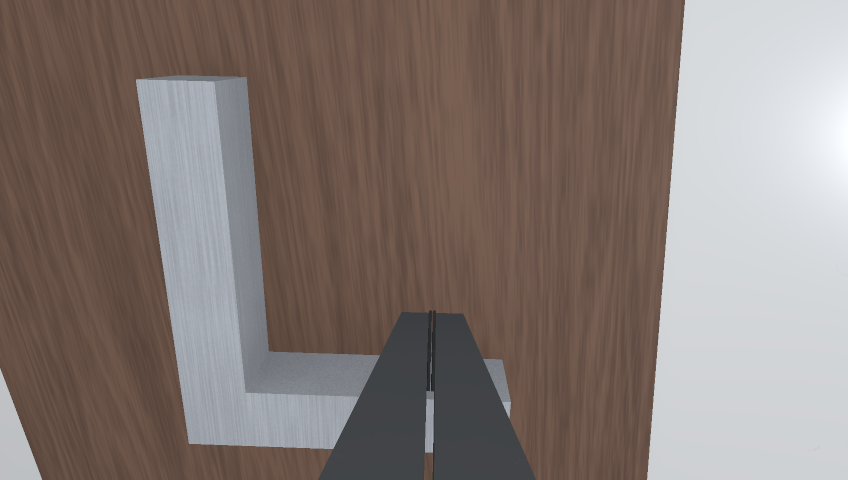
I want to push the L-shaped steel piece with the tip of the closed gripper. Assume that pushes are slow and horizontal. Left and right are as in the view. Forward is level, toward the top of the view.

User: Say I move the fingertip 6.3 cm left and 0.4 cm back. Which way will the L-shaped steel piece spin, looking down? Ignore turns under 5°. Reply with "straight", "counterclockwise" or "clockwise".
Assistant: straight

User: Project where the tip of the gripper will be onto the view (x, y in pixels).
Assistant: (198, 340)

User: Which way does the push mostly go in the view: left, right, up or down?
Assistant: left

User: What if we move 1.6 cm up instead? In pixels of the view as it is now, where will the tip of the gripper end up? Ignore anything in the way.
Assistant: (431, 361)

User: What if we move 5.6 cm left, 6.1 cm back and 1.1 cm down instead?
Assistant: (259, 477)

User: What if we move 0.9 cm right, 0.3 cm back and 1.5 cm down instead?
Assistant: (461, 316)

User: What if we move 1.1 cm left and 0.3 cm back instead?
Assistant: (389, 340)
